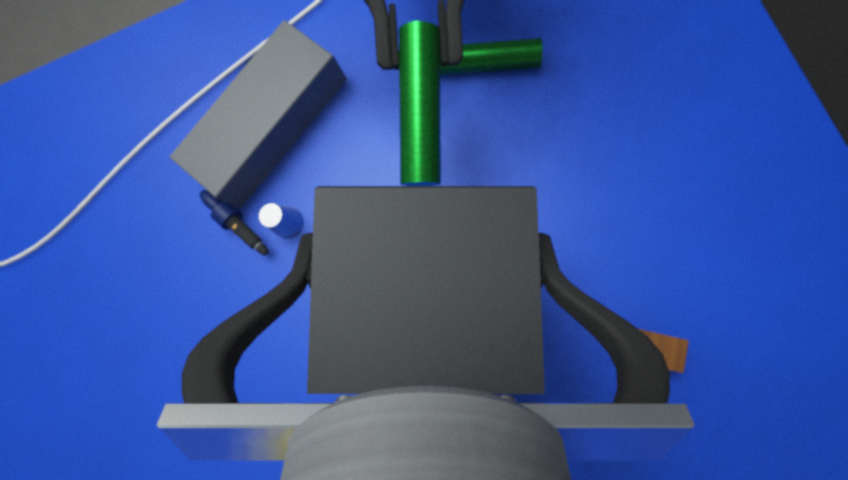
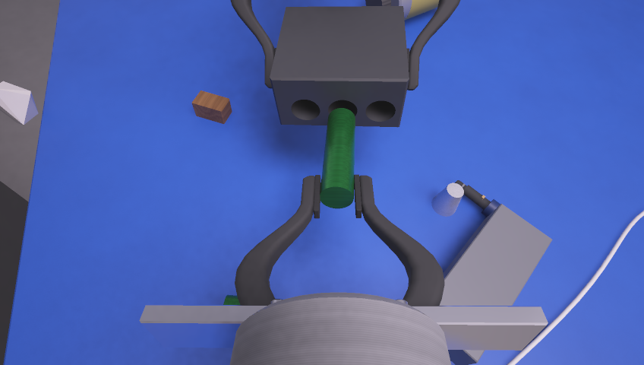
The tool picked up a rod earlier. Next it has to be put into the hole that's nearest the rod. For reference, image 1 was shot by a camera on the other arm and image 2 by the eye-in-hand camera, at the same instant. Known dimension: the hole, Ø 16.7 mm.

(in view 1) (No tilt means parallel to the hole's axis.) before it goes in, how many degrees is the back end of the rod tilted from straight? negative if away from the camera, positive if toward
+10°
